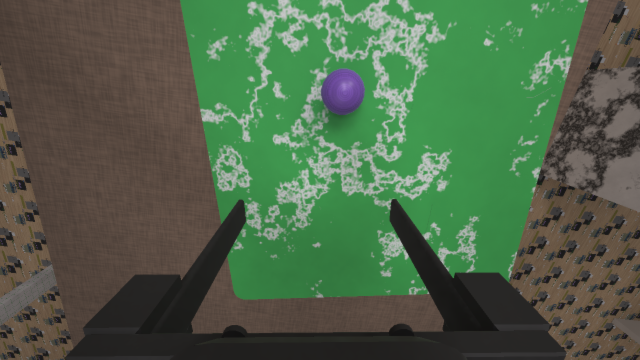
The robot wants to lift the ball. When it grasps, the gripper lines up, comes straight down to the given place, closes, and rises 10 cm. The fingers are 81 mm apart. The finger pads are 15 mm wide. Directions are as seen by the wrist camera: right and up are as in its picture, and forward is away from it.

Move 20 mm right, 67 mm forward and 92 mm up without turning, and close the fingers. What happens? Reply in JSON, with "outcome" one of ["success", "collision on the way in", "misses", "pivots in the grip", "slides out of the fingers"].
{"outcome": "success"}
